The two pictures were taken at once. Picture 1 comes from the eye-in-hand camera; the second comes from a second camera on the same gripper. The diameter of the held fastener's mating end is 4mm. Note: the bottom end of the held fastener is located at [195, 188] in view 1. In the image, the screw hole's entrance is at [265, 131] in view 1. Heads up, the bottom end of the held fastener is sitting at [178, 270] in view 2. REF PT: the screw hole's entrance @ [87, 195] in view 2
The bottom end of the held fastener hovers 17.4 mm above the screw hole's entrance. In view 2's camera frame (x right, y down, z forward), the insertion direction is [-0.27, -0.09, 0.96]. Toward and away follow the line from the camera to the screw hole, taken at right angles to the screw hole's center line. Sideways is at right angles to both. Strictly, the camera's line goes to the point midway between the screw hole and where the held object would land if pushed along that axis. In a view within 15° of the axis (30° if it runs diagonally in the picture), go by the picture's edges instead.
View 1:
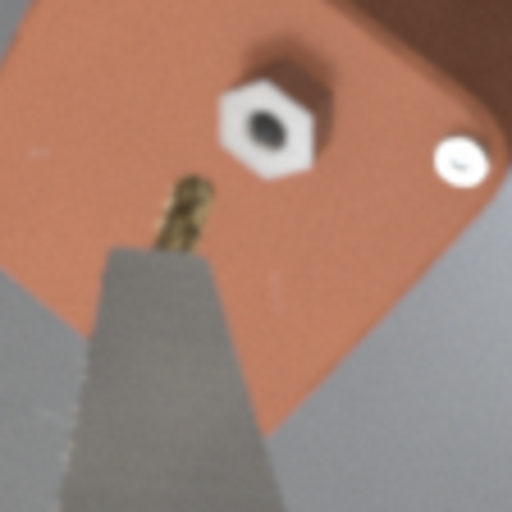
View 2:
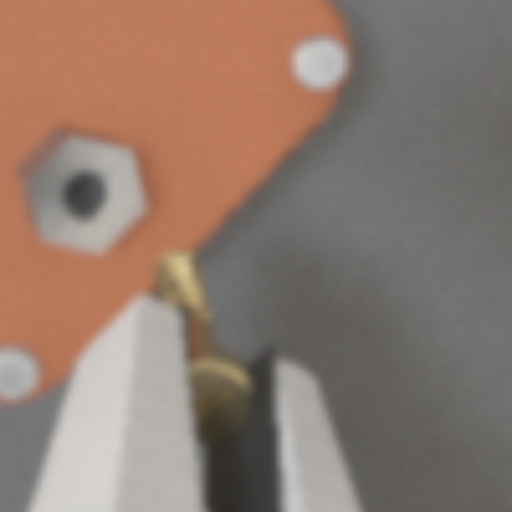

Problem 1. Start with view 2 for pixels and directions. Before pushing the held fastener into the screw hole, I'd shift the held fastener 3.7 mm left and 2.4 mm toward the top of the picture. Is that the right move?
No. Tilt the held fastener's tail end 11° right and 11° toward the top of the picture, pivoting on its tip. Then make that move, and push it straight in.
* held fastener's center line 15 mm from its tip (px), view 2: [195, 362]
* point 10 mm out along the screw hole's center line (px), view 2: [113, 223]
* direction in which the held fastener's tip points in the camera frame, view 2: [-0.07, -0.28, 0.96]
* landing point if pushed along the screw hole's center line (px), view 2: [125, 217]
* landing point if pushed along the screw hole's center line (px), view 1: [275, 99]
